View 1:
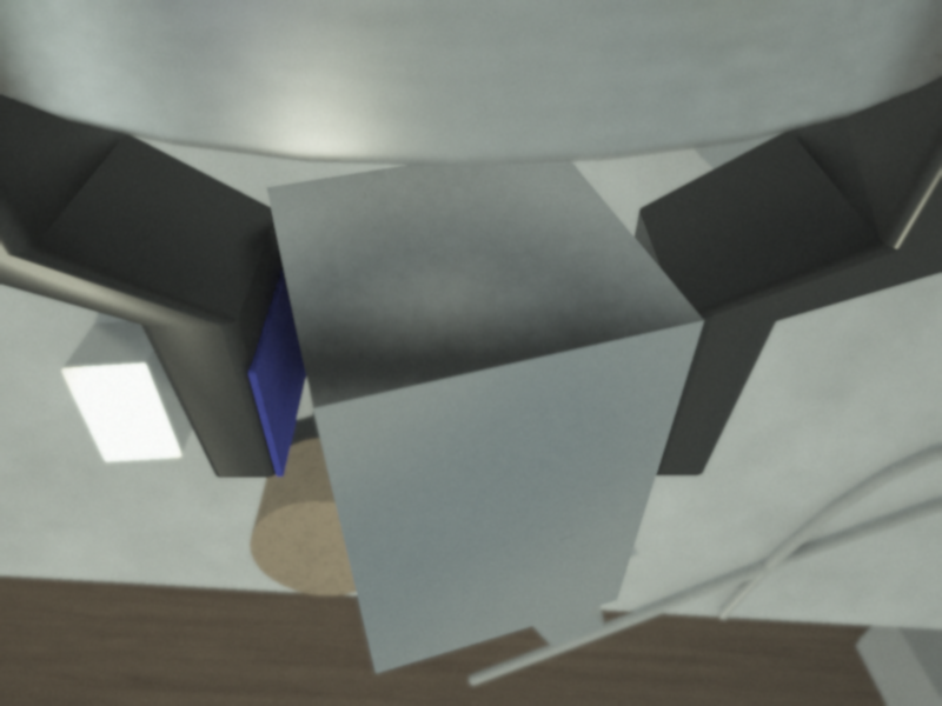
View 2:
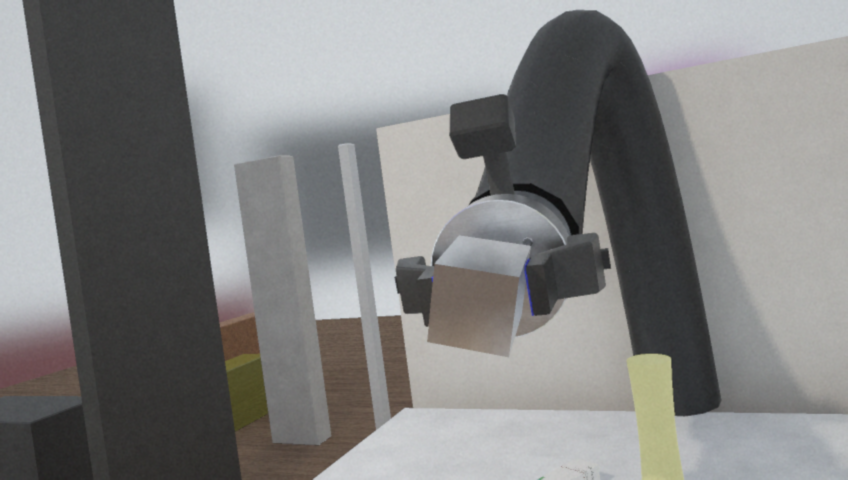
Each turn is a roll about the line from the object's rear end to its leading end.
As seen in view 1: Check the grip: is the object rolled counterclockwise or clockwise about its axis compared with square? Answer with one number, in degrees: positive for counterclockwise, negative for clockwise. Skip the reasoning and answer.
17

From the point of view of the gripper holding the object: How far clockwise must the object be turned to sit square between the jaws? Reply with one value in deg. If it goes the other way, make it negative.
17
